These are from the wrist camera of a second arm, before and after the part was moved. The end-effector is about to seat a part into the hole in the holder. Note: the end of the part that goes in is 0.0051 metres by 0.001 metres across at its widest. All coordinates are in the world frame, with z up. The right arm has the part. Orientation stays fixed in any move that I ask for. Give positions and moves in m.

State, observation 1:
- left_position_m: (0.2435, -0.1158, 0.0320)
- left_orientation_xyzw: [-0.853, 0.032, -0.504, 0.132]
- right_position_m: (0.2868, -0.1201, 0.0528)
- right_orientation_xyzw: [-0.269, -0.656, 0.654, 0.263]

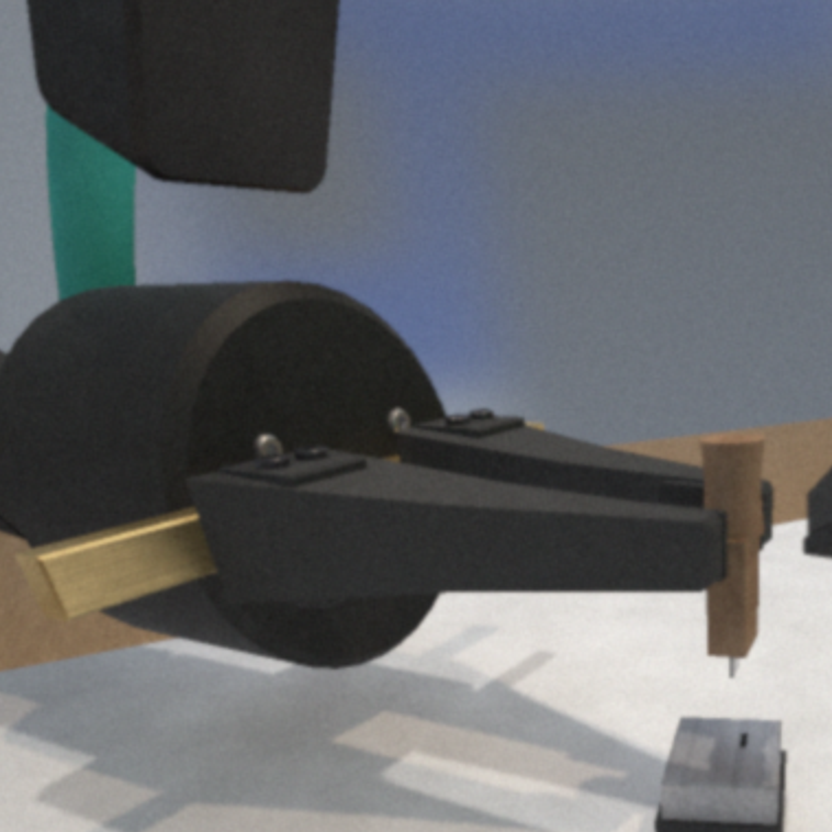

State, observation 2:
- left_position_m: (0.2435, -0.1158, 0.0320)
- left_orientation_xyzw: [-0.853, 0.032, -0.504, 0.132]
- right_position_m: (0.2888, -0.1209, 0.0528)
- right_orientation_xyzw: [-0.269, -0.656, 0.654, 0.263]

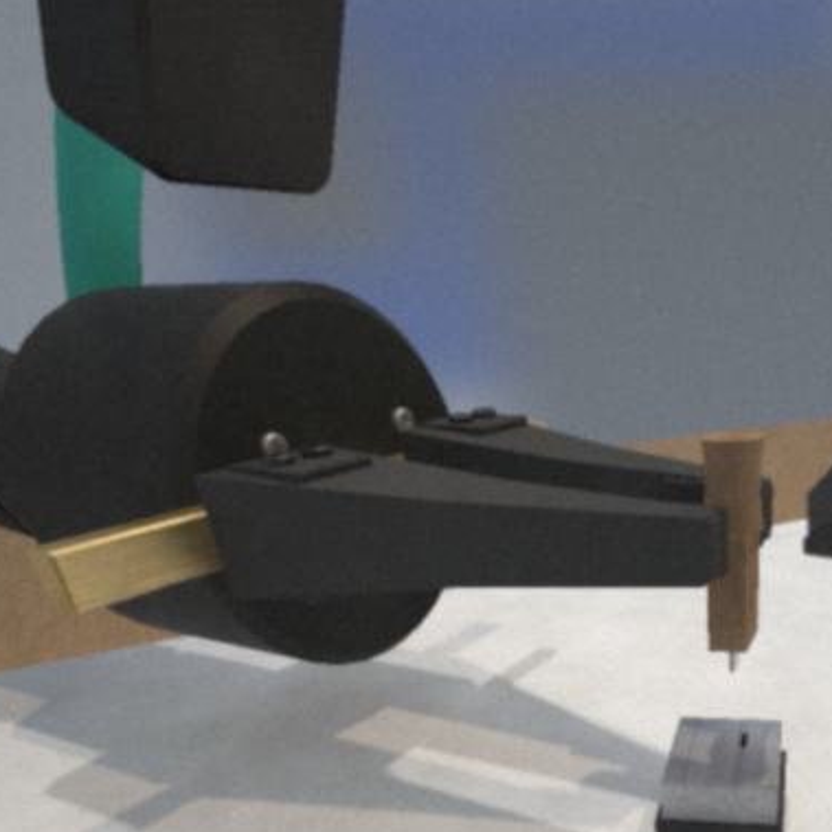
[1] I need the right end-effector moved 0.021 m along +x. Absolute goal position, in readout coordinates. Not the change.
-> (0.3098, -0.1209, 0.0528)

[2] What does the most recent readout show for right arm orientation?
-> [-0.269, -0.656, 0.654, 0.263]
